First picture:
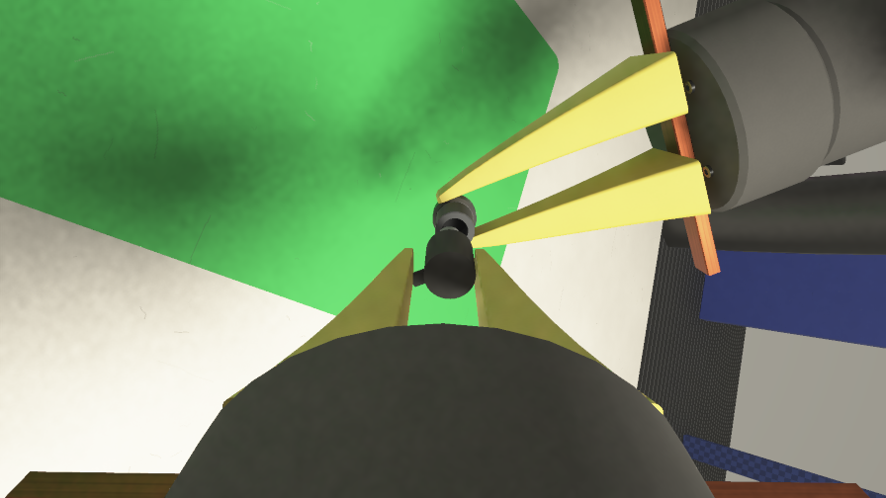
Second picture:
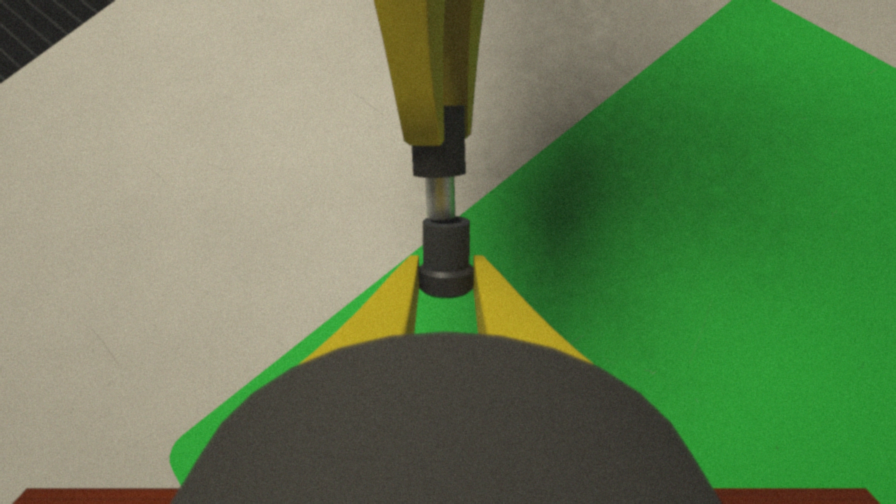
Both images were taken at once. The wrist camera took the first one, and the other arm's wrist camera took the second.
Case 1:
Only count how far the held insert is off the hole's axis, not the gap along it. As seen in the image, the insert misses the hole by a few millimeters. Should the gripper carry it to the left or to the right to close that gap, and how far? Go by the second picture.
To the right, 1.6 mm
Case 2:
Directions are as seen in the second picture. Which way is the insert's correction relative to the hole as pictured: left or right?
Right
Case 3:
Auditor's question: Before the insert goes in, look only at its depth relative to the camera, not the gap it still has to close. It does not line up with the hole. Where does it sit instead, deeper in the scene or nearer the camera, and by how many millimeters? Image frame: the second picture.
Deeper in the scene, 3.0 mm
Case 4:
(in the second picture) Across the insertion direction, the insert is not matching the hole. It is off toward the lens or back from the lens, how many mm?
Back from the lens, 3.0 mm.
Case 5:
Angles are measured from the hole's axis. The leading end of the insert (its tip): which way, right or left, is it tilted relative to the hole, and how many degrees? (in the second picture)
Right, 2°
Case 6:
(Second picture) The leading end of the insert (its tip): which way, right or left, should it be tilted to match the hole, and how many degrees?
Left, 2°
